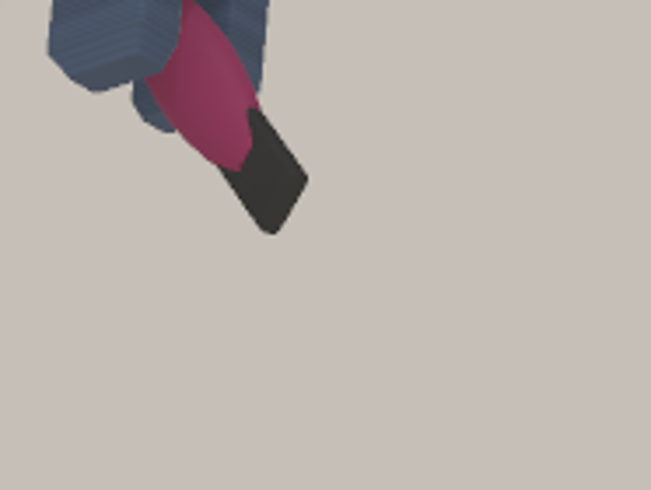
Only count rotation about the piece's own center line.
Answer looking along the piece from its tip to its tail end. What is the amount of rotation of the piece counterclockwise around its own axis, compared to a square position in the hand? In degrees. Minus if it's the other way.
+13
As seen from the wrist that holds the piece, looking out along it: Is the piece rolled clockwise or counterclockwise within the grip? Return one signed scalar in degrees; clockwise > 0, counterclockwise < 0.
+13
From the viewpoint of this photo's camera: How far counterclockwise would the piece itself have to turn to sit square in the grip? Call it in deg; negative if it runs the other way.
-13
